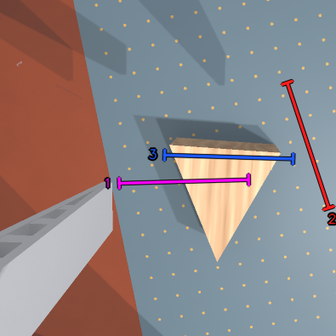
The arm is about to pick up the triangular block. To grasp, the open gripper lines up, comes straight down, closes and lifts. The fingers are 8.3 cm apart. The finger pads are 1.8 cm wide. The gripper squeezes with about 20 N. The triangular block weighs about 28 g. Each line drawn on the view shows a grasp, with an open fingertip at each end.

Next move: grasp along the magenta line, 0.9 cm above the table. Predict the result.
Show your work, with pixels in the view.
Open fingertips: [119, 183] and [248, 179]
Way in: a finger hits the triangular block at [256, 195].
Answer: A finger hits the triangular block on the way in.
